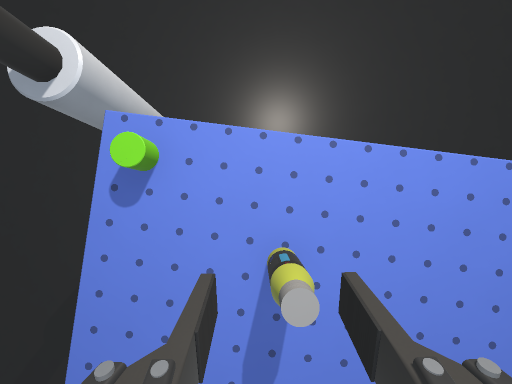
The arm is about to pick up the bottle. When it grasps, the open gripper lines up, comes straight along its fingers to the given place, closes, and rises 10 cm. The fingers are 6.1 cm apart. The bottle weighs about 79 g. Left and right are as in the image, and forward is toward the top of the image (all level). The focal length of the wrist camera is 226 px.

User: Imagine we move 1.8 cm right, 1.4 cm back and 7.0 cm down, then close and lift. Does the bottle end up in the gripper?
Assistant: Yes

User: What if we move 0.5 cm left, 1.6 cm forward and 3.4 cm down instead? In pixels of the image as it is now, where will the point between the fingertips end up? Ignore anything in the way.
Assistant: [265, 246]

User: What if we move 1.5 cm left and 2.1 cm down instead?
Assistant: [249, 278]

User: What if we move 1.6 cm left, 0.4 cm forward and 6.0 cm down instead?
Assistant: [250, 255]

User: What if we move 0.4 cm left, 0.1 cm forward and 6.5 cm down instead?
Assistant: [265, 257]

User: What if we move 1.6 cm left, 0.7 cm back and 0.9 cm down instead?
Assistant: [246, 299]
